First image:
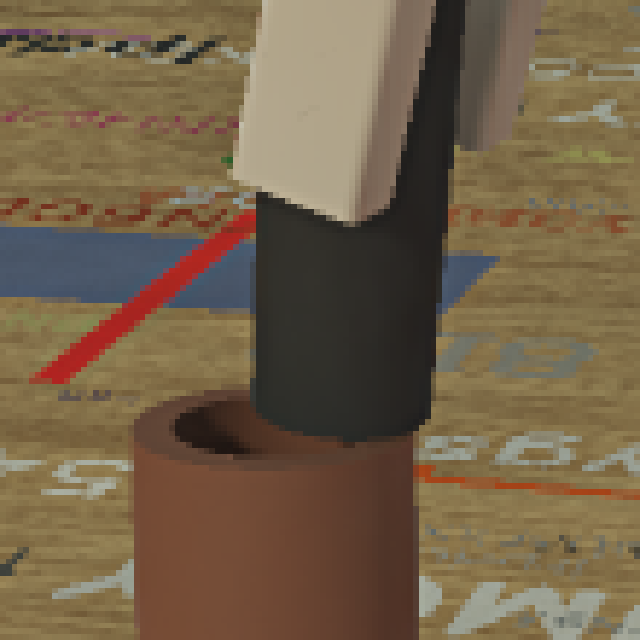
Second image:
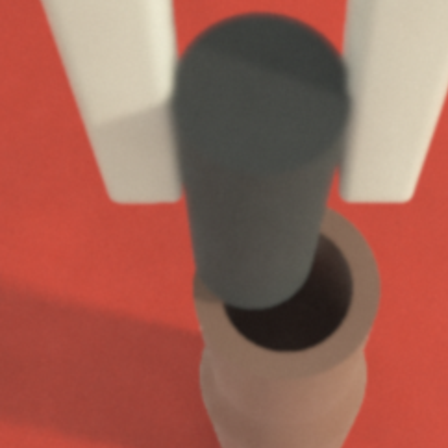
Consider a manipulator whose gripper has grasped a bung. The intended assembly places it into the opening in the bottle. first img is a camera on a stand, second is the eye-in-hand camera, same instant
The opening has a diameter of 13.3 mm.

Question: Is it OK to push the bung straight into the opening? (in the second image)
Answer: No. Tilt the bung's tail end 2° to the left and 6° nearer to the camera, pivoting on its leading end. Shift the bung 3.3 mm to the right and 3.4 mm nearer to the camera. Then guide it straight in.
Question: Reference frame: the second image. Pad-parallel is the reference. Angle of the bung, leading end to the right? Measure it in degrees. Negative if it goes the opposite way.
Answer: -2
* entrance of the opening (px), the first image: [272, 425]
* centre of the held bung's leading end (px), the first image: [341, 406]
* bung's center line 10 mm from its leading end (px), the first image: [349, 261]
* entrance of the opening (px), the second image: [286, 287]
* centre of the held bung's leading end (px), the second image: [252, 252]
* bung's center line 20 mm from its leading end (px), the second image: [258, 160]
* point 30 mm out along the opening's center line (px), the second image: [290, 184]
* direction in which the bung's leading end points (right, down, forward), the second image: [-0.05, 0.26, 0.96]
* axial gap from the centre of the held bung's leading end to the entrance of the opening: 0.8 mm
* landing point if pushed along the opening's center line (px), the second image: [252, 254]
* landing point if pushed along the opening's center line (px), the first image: [341, 418]
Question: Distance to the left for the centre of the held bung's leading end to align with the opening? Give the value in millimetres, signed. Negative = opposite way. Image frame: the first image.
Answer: 4.5
